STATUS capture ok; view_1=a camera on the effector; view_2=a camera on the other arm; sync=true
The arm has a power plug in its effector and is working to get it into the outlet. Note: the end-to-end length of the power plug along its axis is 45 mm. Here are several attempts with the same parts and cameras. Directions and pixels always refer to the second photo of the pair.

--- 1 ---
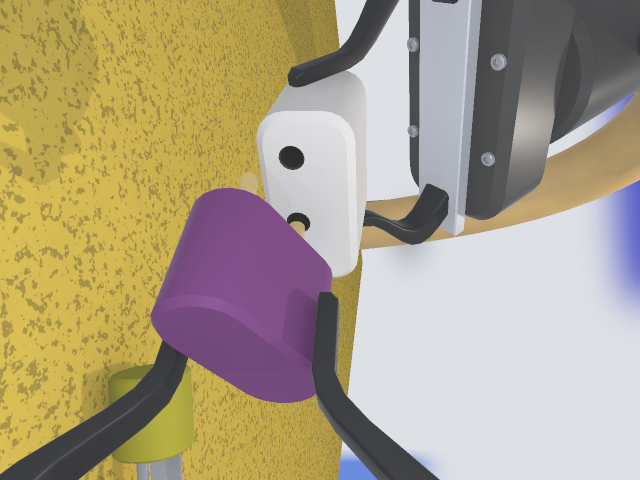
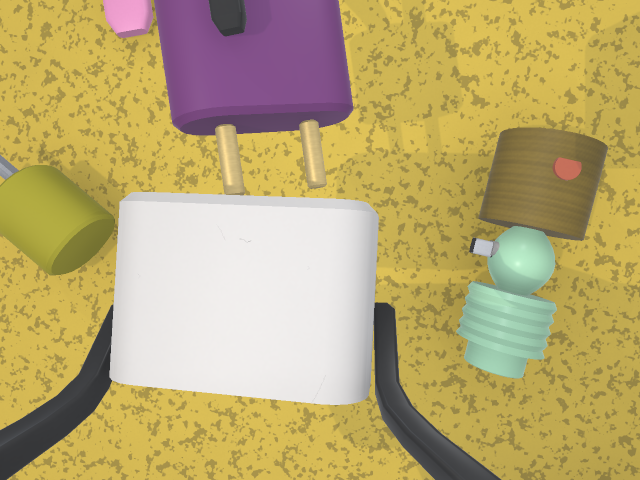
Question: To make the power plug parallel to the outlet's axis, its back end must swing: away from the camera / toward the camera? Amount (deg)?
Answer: Away, 1.7°

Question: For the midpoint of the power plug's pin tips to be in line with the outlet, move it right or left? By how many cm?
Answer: Right, 0.05 cm
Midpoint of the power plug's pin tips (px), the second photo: [277, 191]
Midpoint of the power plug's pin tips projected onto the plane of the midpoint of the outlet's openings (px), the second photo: [277, 205]
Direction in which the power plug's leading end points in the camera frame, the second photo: [0.14, 0.99, 0.03]

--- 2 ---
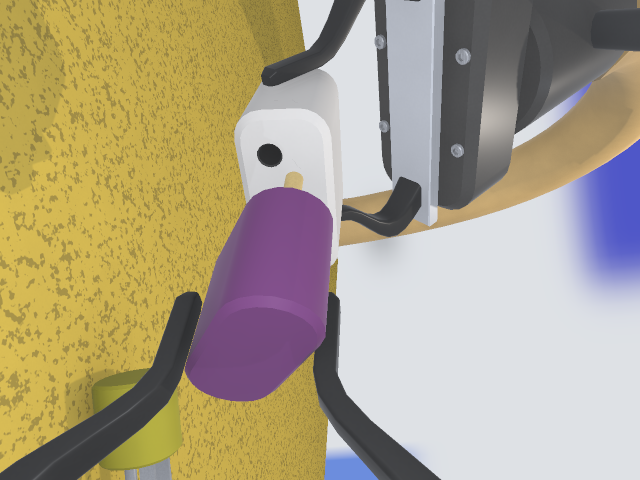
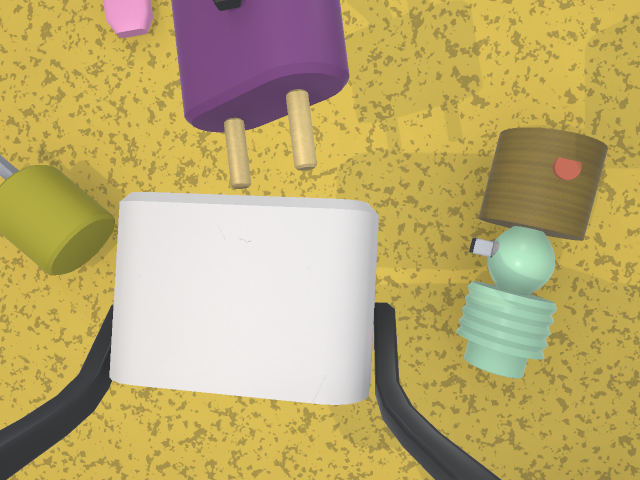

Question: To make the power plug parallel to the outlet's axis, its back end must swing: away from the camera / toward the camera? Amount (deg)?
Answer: Toward, 2.4°

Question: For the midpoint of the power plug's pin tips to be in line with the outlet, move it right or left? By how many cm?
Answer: Right, 0.19 cm
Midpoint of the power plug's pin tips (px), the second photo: [271, 178]
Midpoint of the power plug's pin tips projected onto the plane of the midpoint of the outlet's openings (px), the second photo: [270, 202]
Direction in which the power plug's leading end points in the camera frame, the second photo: [0.12, 0.99, -0.04]
